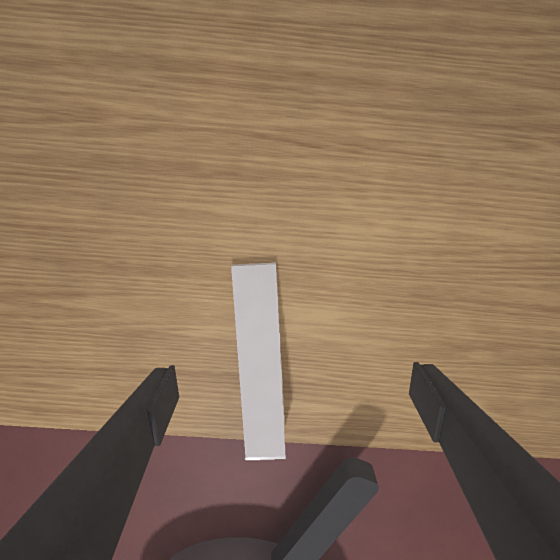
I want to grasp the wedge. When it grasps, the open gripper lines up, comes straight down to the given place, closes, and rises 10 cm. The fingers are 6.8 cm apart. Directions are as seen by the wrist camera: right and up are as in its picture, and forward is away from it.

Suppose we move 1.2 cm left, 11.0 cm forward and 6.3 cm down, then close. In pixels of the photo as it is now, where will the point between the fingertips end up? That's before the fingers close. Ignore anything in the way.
(267, 429)

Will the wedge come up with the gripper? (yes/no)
yes

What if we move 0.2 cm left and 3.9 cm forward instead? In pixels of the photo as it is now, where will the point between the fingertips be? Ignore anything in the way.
(283, 351)

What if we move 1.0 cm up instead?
(293, 345)
